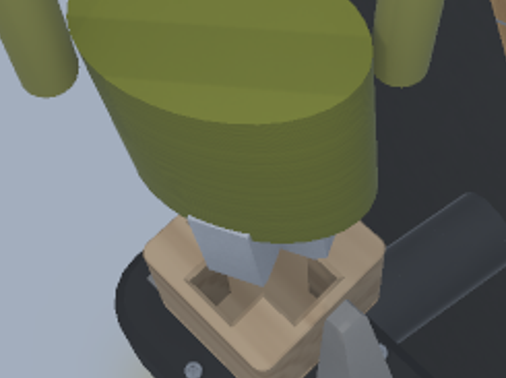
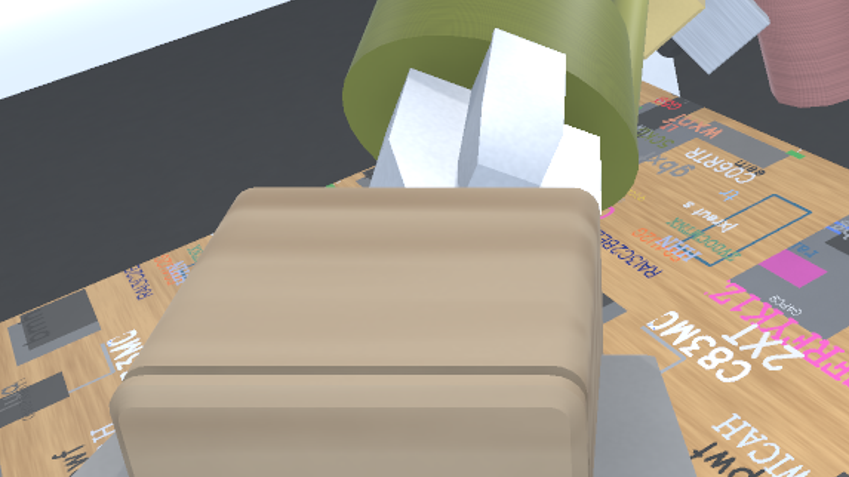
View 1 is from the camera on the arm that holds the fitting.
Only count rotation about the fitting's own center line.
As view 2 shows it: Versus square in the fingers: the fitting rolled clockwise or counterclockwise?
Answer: Counterclockwise
